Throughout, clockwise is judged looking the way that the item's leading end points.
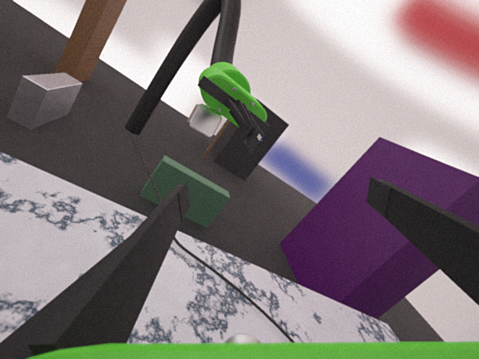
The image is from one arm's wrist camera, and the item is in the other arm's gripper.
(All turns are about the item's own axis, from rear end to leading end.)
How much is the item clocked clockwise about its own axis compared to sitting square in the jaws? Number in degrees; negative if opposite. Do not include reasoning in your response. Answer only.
6.2
